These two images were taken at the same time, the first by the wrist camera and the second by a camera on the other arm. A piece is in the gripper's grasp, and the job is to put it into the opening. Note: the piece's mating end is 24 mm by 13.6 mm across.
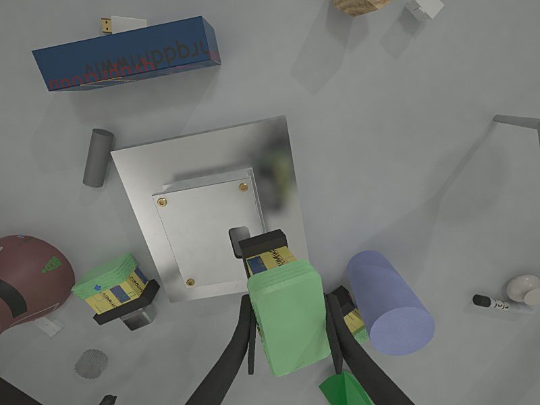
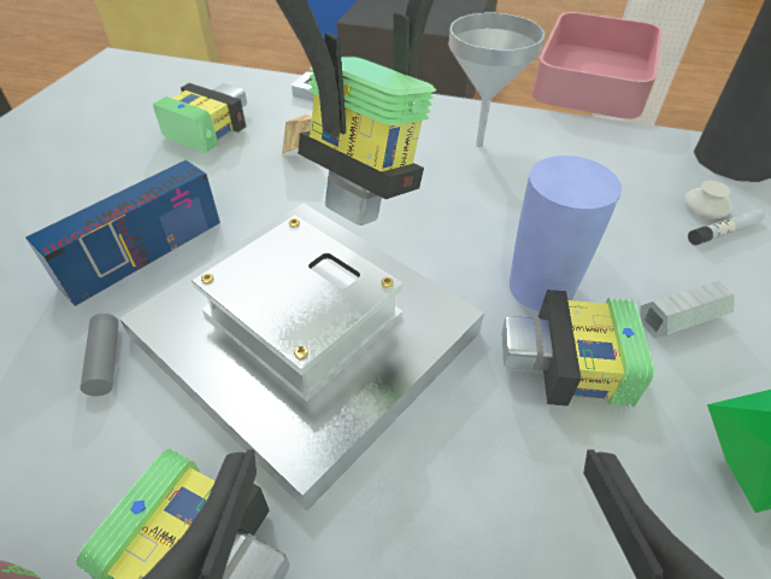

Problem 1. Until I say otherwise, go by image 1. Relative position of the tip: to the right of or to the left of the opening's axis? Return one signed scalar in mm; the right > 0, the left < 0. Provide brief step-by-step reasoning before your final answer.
Tip at (259, 260), opening at (241, 242)
Gap along the axis ≈ 26.2 mm
Pushed straight in, it lands at (260, 239)
Its miss has a component of 18.6 px to the right
Scale that way ≈ 1.46 px/mm
Offset = 18.6 / 1.46 = 12.7 mm
Final answer: 12.7

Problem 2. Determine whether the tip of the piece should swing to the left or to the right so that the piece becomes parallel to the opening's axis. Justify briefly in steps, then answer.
Tip at (259, 260)
50 mm back along its center line: (287, 311)
If it were straight, that would be at (256, 322)
The difference has a component of 29.7 px to the right
At about 2.24 px/mm, that's 29.7 / 2.24 = 13.3 mm
Its back end leans asin(13.3 / 50) = 15° that way, so its tip points to the left
Final answer: right

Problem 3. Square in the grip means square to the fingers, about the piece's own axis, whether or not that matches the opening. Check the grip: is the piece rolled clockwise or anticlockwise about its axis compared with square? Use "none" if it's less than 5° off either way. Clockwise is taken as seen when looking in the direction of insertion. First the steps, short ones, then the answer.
Across its tip, its midline runs from (249, 263) to (269, 256)
Square in the fingers, that would run from (249, 261) to (269, 258)
So it's rolled about 11° anticlockwise
Final answer: anticlockwise

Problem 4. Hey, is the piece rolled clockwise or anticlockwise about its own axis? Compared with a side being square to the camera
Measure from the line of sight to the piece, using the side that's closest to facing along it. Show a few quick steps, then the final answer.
Across its tip, its midline runs from (249, 263) to (269, 256)
Square to the camera, that would run from (250, 265) to (268, 254)
So it's rolled about 13° clockwise
Final answer: clockwise

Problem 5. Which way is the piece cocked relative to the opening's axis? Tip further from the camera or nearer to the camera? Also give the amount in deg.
further, 7°

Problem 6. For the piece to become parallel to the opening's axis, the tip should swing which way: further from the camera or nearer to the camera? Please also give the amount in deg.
nearer, 7°

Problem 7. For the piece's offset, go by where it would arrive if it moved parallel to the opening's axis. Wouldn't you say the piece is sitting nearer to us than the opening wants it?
Yes
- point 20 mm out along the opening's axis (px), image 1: (238, 258)
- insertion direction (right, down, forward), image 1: [0.00, -0.38, 0.93]
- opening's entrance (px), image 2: (334, 270)
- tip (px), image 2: (350, 212)
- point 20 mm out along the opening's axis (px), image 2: (331, 238)
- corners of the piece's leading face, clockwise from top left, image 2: (323, 205), (342, 199), (378, 219), (359, 226)
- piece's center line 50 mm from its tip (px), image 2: (368, 100)
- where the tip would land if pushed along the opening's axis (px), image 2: (353, 255)

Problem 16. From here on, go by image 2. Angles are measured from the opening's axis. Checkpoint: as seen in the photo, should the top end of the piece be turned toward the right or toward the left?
left
